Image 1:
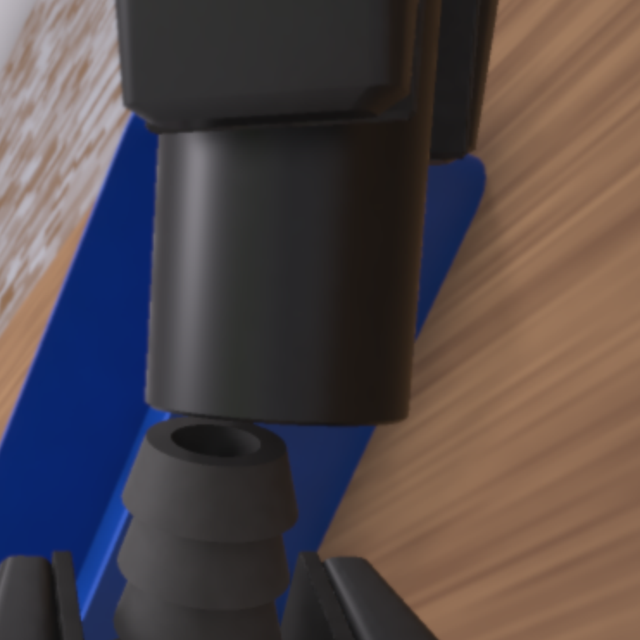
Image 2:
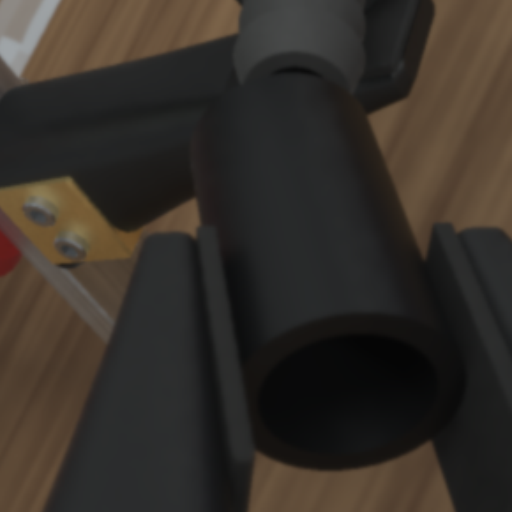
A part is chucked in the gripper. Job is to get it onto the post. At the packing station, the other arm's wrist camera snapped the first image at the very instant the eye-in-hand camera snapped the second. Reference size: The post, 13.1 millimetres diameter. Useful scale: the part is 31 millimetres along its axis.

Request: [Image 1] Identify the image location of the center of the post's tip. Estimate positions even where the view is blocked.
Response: (215, 440)
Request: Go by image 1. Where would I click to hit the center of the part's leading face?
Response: (272, 411)
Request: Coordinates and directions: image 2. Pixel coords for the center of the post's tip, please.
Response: (295, 92)
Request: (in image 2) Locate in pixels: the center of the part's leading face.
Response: (279, 146)
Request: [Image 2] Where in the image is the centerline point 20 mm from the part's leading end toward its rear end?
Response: (319, 292)
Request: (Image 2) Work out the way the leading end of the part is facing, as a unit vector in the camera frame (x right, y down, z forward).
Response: [-0.01, -0.56, 0.83]
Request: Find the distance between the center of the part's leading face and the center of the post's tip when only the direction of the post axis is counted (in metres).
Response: 0.0035
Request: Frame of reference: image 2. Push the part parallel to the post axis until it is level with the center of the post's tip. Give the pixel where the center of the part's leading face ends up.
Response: (281, 123)
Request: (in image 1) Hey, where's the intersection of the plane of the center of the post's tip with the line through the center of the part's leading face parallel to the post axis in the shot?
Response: (267, 456)
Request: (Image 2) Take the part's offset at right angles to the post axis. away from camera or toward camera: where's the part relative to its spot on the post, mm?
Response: away from camera, 4.2 mm
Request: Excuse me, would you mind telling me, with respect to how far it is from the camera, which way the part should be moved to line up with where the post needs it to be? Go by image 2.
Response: Nearer the camera
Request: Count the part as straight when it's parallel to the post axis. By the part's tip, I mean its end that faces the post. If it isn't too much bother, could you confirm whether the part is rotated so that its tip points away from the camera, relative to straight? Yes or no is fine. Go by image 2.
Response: Yes
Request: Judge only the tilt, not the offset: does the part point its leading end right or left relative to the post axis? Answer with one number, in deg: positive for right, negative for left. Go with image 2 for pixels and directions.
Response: -12
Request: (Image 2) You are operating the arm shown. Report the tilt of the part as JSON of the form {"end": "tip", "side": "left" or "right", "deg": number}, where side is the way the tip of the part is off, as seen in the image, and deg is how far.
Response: {"end": "tip", "side": "left", "deg": 12}
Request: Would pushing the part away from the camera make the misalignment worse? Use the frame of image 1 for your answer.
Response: No
